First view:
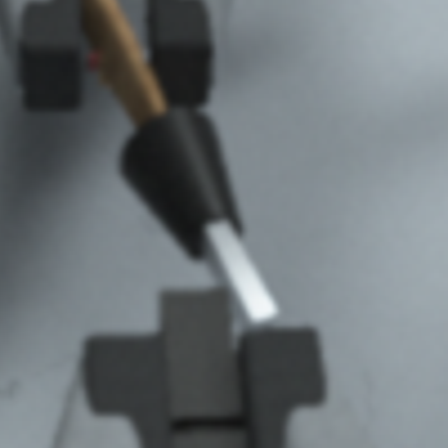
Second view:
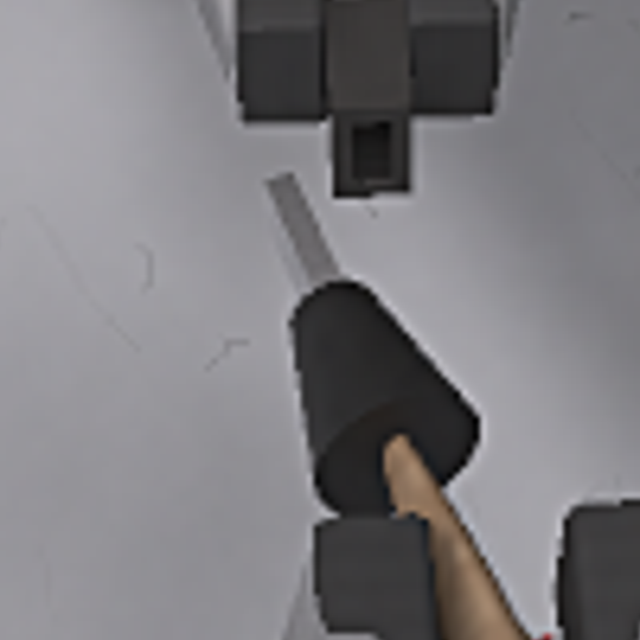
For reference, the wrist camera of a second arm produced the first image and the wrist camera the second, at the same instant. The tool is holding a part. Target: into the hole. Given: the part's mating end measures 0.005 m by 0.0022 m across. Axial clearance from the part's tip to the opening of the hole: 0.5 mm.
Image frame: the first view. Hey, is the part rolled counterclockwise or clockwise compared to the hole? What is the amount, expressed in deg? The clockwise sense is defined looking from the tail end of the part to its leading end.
Unclear from this view: somewhere between 8 degrees clockwise and 22 degrees counterclockwise. I'd look again from closer, or from another side.
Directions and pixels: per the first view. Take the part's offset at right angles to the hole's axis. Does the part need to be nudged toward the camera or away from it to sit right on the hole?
Toward it
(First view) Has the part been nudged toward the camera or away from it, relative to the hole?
Away from it
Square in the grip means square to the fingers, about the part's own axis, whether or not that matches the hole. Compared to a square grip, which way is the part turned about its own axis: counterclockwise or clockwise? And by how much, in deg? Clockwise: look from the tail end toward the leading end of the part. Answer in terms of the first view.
Can't tell exactly from this view: somewhere between 16 degrees clockwise and 14 degrees counterclockwise. A closer look or another angle would help.
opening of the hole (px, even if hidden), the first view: [191, 316]
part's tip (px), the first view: [262, 332]
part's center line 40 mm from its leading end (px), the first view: [118, 55]
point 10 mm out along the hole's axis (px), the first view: [183, 228]
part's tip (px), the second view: [279, 199]
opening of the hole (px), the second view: [372, 153]
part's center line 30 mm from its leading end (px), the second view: [432, 531]
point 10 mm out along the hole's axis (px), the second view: [379, 258]
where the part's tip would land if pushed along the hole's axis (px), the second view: [279, 195]
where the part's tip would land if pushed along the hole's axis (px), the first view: [263, 336]
